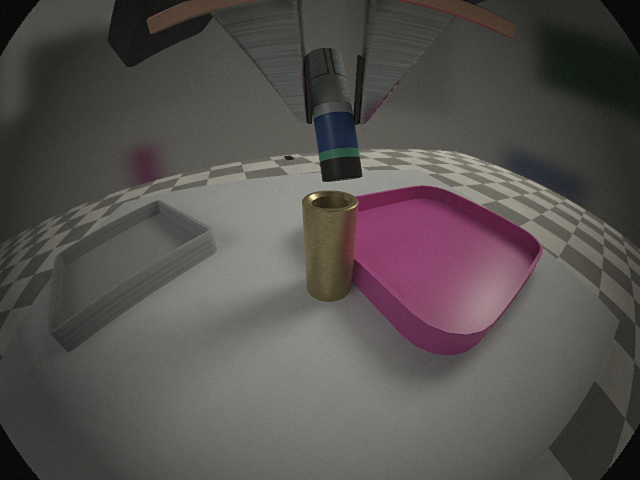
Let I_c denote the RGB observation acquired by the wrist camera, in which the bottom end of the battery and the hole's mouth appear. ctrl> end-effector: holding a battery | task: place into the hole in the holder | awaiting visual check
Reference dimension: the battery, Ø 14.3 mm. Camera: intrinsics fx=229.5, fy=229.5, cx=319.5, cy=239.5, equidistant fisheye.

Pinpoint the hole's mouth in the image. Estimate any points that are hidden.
(330, 199)
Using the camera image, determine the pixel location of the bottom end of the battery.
(342, 179)
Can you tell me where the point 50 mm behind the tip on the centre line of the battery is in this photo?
(322, 57)
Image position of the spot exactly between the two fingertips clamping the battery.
(333, 120)
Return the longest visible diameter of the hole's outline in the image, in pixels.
38 px
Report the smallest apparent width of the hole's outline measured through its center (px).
14 px
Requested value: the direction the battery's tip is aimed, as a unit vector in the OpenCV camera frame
[0.14, 0.97, 0.20]
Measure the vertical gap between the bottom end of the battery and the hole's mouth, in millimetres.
10 mm
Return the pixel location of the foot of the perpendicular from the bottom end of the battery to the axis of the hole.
(330, 174)
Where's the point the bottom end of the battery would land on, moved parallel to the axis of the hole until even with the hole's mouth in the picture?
(341, 206)
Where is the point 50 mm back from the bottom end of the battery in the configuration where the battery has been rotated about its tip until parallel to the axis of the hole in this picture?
(343, 36)
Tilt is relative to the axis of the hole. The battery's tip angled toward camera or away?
toward
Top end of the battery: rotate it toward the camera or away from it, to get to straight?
Toward
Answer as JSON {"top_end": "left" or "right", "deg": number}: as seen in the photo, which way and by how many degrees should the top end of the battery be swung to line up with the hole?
{"top_end": "right", "deg": 9}
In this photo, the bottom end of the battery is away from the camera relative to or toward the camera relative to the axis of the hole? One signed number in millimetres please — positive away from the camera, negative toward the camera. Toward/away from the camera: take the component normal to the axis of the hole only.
-7
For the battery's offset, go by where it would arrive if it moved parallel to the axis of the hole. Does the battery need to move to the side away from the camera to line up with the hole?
Yes
